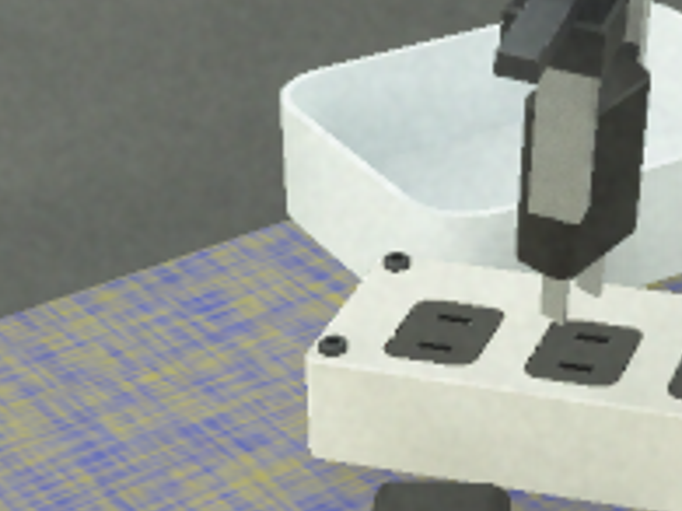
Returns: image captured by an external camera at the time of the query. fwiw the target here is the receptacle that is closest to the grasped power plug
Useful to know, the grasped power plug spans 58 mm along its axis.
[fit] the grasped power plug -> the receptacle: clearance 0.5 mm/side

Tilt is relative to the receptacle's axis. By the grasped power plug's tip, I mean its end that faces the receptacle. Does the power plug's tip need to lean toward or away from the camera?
It needs to lean toward the camera.

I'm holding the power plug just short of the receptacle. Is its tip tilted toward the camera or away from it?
Away from the camera.

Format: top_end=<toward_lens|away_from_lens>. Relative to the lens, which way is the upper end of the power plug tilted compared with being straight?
top_end=toward_lens

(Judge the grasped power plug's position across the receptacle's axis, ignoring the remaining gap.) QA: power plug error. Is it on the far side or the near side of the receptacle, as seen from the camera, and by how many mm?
Near side, 3 mm

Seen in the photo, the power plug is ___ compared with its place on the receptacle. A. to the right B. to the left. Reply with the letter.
B

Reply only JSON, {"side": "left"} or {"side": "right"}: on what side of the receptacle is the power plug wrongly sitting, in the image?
{"side": "left"}

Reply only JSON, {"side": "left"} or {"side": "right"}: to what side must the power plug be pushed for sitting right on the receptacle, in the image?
{"side": "right"}

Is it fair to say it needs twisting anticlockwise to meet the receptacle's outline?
Yes

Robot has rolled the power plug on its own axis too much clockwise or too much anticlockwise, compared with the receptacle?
clockwise

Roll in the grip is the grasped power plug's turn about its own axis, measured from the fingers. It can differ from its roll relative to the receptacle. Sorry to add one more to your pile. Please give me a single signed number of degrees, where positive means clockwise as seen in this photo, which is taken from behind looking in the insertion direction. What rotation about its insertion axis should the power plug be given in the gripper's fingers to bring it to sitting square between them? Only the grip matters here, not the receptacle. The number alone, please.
-20.2

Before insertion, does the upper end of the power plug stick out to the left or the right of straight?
right

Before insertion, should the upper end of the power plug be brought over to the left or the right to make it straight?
left
